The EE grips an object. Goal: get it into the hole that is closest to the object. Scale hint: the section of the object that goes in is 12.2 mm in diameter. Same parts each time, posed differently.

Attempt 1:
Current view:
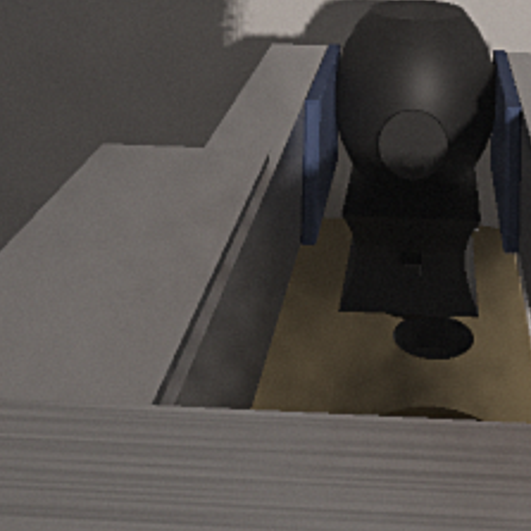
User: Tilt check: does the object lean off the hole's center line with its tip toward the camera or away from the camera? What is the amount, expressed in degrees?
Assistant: 0°
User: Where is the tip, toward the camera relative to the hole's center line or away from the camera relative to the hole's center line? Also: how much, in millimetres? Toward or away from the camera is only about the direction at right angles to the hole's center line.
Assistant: toward, 5 mm
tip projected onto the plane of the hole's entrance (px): x=408, y=353
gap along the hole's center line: 9 mm

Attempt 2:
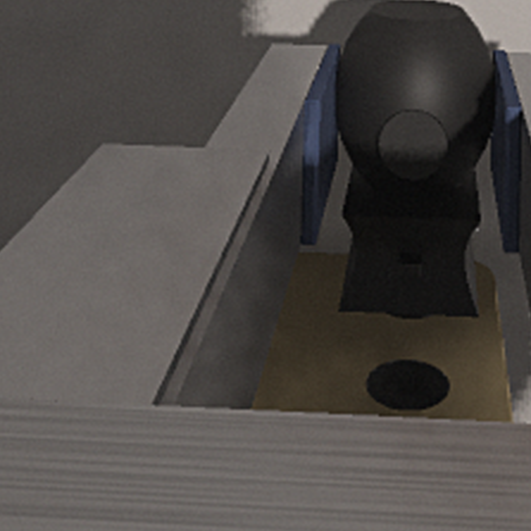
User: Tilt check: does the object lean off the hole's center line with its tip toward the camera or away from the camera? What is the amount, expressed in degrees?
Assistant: 0°
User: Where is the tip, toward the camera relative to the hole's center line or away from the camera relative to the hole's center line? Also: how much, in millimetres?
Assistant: 0 mm
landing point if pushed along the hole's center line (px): x=407, y=384
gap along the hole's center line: 13 mm
